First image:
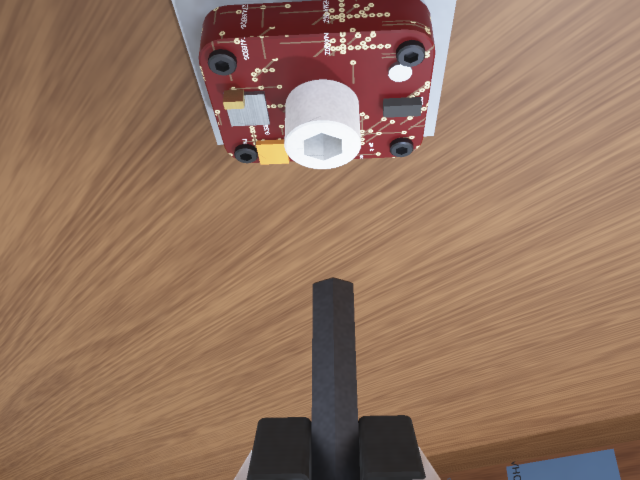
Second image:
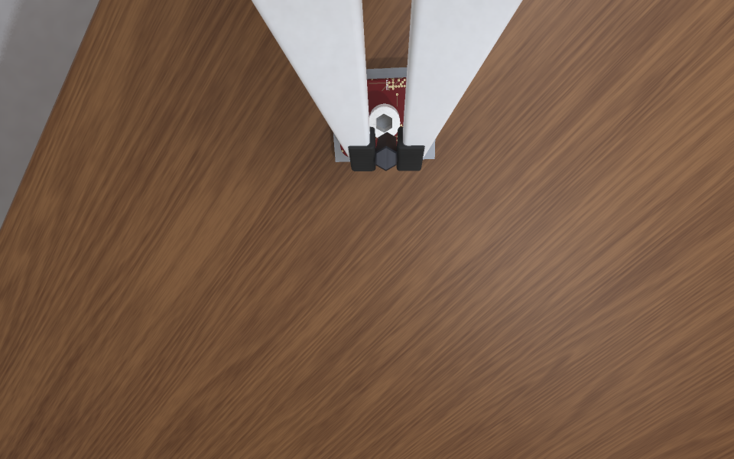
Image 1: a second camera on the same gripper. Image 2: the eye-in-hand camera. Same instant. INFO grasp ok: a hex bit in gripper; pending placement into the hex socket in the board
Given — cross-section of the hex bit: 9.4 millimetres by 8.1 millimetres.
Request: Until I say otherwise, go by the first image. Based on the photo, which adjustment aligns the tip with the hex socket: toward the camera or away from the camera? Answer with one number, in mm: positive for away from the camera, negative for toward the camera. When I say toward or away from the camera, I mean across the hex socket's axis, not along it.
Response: -3.0

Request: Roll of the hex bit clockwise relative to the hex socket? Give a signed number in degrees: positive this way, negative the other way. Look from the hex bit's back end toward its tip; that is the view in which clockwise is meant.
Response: +1.6

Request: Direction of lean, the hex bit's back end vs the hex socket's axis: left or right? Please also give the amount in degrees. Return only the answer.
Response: left, 0.4°

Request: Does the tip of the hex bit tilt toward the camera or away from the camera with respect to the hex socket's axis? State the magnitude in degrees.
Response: away, 3.3°
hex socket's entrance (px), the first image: (322, 147)
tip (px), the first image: (333, 286)
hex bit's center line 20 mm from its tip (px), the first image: (334, 381)
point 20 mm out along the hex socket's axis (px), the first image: (323, 222)
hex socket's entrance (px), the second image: (384, 123)
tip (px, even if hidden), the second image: (387, 142)
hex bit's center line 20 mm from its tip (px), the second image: (386, 149)
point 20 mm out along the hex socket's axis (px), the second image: (383, 130)
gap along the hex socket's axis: 33.6 mm
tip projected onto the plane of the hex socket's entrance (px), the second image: (387, 128)
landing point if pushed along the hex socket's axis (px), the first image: (330, 155)

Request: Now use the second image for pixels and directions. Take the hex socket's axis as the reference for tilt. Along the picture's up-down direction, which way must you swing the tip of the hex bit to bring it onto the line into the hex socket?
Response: Upward

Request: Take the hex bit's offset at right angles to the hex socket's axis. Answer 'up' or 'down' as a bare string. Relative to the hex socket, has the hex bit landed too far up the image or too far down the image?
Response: down

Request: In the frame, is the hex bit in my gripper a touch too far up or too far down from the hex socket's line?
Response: down
